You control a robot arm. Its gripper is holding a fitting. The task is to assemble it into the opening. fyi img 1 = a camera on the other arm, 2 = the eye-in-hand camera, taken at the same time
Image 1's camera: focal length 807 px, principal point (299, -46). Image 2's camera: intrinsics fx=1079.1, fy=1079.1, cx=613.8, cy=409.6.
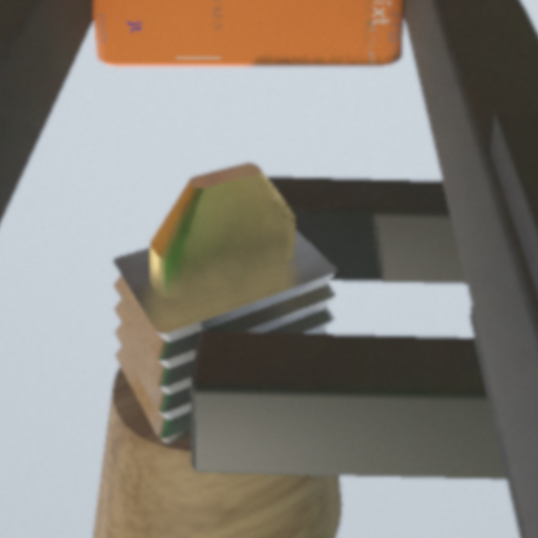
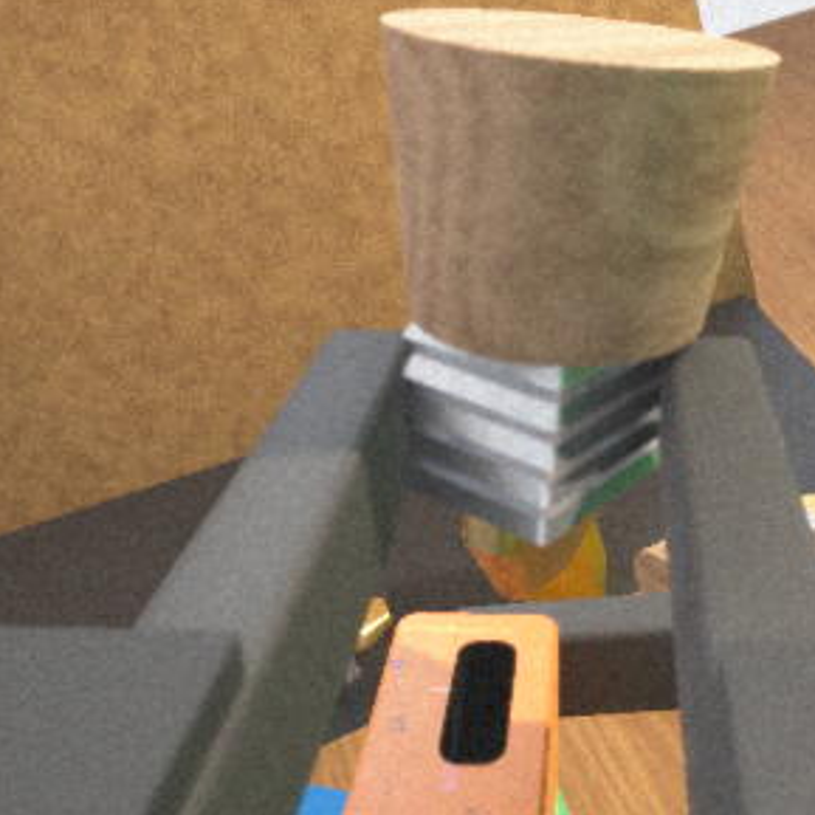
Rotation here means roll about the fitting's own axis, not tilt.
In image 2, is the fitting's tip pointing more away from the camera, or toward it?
Away
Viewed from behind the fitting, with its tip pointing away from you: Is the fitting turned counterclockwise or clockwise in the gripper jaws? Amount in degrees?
31.3 degrees clockwise
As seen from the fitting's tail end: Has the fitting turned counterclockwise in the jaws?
No
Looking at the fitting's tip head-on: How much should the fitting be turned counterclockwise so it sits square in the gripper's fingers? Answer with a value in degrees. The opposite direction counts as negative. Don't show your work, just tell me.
-31.3
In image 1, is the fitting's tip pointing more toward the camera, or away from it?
Toward
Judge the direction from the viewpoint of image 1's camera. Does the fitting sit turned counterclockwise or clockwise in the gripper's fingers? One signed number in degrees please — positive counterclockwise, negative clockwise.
31.3
